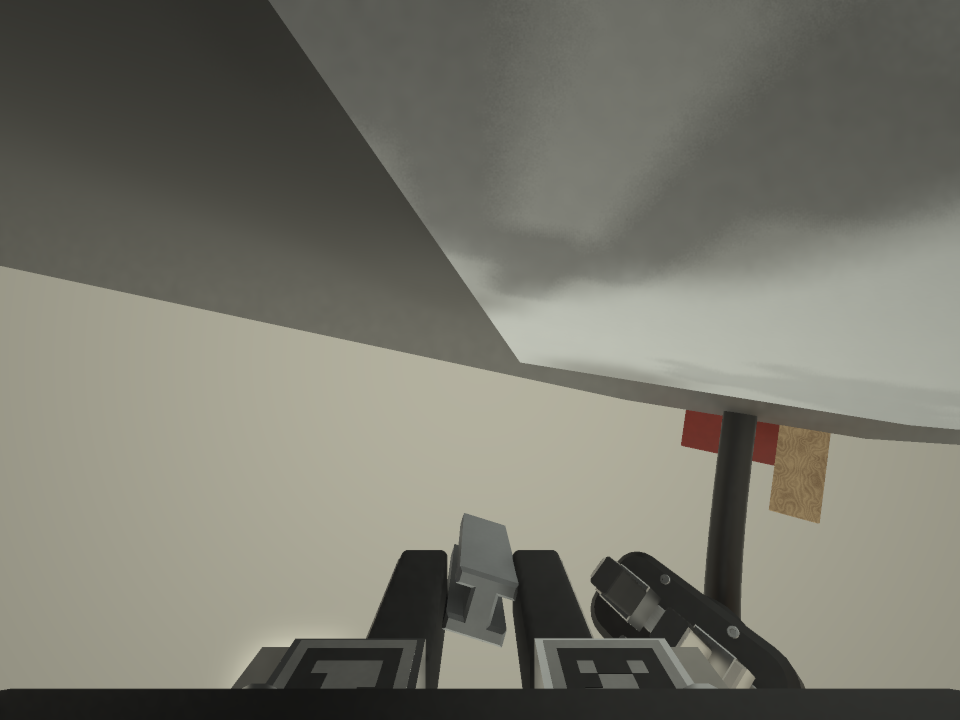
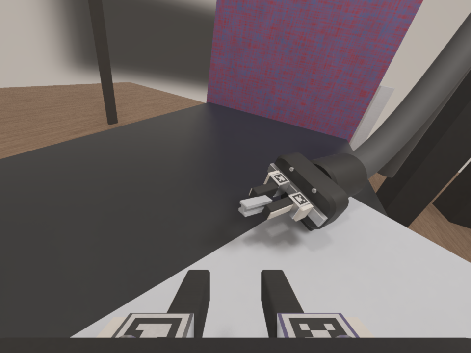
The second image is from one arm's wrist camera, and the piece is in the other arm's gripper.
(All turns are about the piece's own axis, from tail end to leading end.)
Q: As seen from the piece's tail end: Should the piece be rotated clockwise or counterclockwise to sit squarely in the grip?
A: Counterclockwise
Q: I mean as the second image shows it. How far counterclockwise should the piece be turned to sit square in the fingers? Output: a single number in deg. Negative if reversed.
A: -17
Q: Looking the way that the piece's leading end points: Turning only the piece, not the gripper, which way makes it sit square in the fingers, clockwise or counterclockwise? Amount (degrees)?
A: Counterclockwise, 17°
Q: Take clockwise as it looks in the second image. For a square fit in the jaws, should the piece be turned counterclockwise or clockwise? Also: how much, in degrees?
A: Clockwise, 17°
